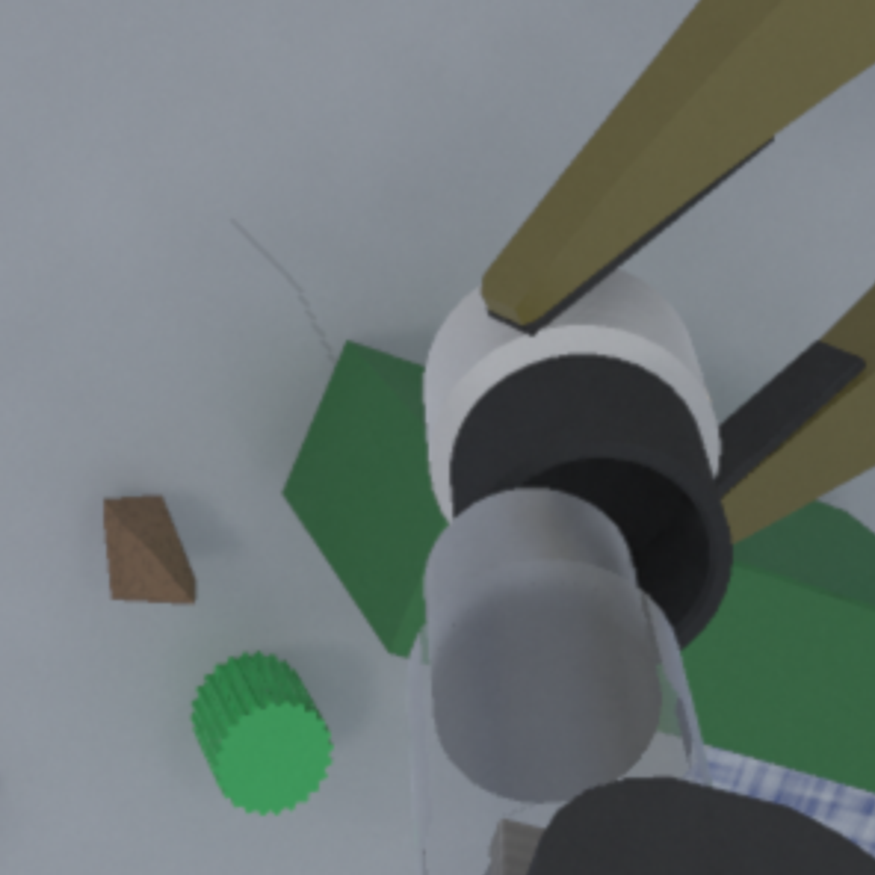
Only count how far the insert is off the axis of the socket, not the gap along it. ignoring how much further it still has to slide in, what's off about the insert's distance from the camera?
it's too close

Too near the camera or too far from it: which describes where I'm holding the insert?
Too near the camera.

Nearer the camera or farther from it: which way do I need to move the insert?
Farther from it.

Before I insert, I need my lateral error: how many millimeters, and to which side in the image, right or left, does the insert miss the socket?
5.2 mm, left

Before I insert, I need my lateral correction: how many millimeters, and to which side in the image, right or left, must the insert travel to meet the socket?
5.2 mm, right
